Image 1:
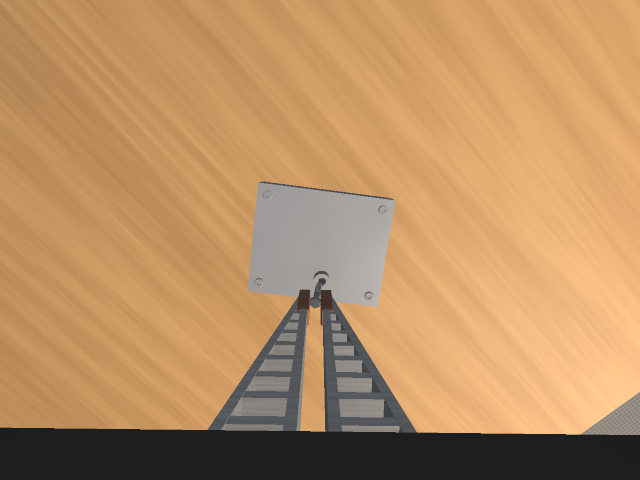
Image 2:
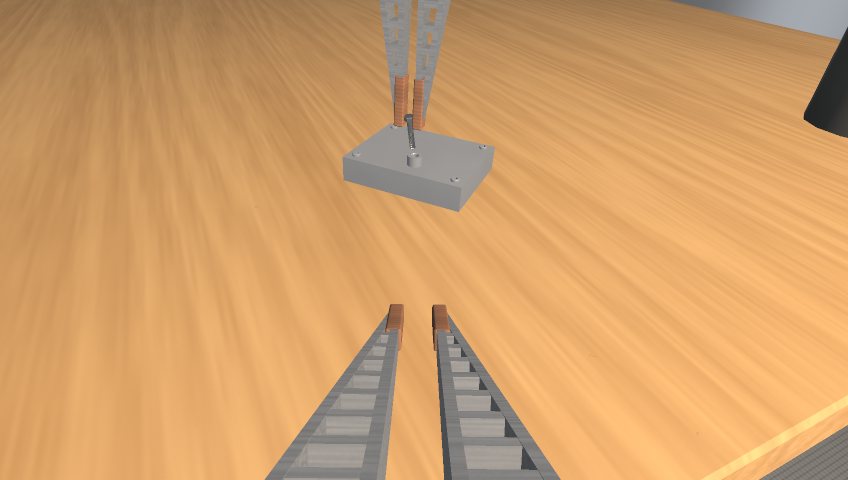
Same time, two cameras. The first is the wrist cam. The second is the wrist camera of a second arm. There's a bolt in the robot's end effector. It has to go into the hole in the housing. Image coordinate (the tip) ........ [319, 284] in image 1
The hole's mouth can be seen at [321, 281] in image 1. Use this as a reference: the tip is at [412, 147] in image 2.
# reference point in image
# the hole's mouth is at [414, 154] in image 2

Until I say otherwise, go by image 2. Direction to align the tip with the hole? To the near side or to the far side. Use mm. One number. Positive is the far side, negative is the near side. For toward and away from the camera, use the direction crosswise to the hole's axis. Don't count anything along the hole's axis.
0.0
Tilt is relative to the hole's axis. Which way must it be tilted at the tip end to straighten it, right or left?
left
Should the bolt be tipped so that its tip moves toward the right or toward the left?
Its tip should move toward the left.
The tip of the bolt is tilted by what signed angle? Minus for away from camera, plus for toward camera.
-7°
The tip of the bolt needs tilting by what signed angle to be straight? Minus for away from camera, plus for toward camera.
+7°
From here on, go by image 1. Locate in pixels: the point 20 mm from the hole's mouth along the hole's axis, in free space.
[322, 294]
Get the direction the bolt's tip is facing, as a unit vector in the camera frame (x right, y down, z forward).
[0.10, -0.35, 0.93]
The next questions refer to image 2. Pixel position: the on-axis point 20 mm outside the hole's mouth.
[416, 118]
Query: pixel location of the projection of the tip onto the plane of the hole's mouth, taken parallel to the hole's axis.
[412, 154]
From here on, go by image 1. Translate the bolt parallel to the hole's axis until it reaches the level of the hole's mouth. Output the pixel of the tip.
[319, 282]
